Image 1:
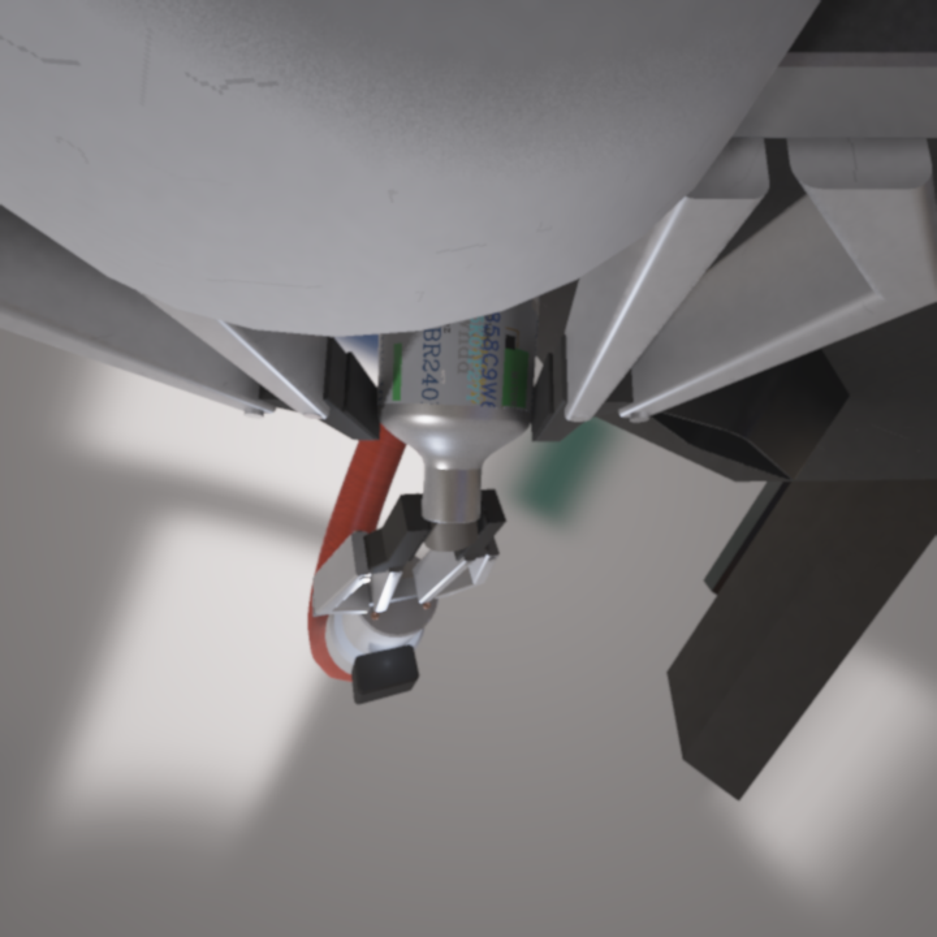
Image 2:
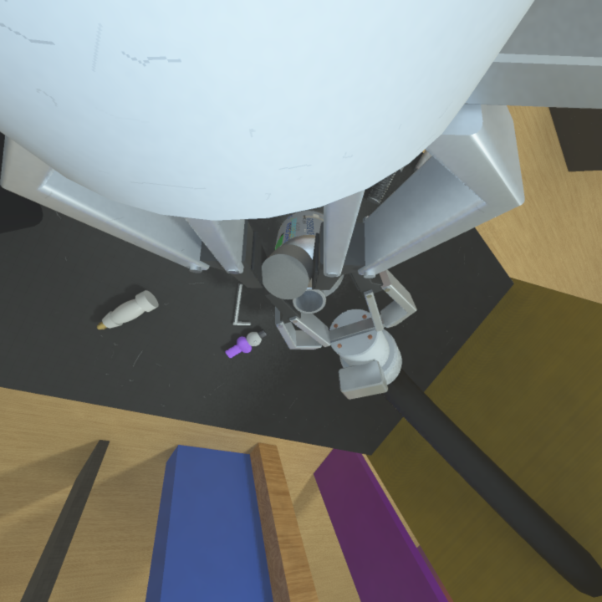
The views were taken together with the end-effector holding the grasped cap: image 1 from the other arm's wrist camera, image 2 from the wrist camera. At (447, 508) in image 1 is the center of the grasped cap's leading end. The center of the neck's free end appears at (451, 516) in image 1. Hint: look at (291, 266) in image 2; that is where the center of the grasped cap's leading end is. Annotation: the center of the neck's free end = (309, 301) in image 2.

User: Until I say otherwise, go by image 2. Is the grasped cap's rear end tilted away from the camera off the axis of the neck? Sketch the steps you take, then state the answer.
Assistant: Leading end at (291, 266)
10 mm back along its center line: (286, 274)
If it were straight, that would be at (291, 276)
The difference has a component of 1.9 px toward the camera
At about 1.61 px/mm, that's 1.9 / 1.61 = 1.2 mm
Its rear end leans asin(1.2 / 10) = 7° that way, so its leading end points away from the camera
Answer: no
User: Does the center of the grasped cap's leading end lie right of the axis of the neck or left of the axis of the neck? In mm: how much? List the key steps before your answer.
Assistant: Leading end at (291, 266), neck at (309, 301)
Gap along the axis ≈ 3.6 mm
Pushed straight on, it lands at (292, 263)
Its miss has a component of 17.7 px left
Scale that way ≈ 1.66 px/mm
Offset = 17.7 / 1.66 = 10.7 mm
Answer: 10.7 mm left
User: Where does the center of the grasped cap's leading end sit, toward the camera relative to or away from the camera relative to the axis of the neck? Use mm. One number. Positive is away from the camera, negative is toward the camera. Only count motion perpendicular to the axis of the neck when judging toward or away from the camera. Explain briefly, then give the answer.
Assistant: Image 2: leading end at (291, 266), neck at (309, 301)
Image 1: leading end at (447, 508), neck at (451, 516)
Let g be the gap along the axis, d the offset away from image 2's camera, and s the offset to the right in image 2
s ≈ -10.7 mm
In image 2 it looks -19.8 mm out along the axis: 0.63 g + 0.77 d + 0.04 s = -19.8
In image 1 it looks -3.4 mm out along the axis: 0.97 g + 0.21 d + 0.09 s = -3.4
Solving: g = 3.6 mm, d = -28.1 mm
Answer: -28.1
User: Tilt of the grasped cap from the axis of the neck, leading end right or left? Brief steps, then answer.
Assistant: Leading end at (291, 266)
10 mm back along its center line: (286, 274)
If it were straight, that would be at (291, 276)
The difference has a component of 4.3 px left
At about 1.92 px/mm, that's 4.3 / 1.92 = 2.2 mm
Its rear end leans asin(2.2 / 10) = 13° that way, so its leading end points right
Answer: right
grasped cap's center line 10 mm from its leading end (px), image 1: (449, 528)
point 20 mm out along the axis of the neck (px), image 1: (448, 568)
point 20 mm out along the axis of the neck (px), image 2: (309, 323)
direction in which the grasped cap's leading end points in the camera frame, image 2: [0.22, -0.51, 0.83]
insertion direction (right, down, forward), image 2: [0.00, -0.63, 0.78]
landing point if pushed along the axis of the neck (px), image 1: (447, 501)
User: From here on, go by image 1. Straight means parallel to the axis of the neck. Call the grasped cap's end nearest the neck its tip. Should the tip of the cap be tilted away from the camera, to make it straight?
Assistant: Yes
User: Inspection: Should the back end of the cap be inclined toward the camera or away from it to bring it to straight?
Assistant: The back end should be inclined 12° toward the camera.
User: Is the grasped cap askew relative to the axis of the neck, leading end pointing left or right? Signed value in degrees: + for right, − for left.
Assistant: -9
